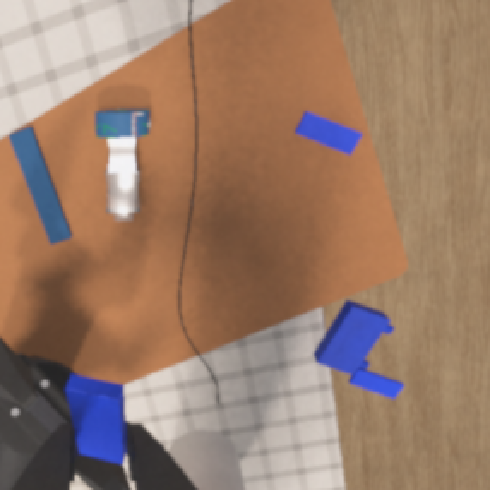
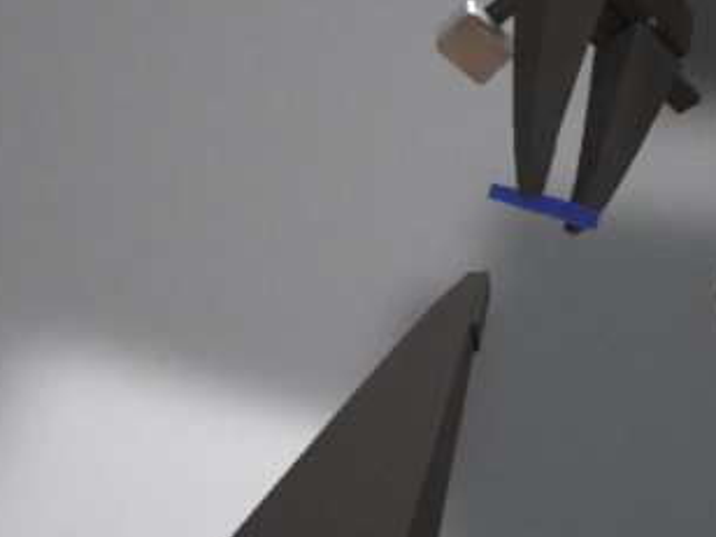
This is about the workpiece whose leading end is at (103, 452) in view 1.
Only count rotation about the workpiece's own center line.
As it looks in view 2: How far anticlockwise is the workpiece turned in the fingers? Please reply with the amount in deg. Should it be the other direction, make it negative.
17
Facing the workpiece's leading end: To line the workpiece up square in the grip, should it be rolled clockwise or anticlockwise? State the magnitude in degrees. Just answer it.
17 degrees clockwise
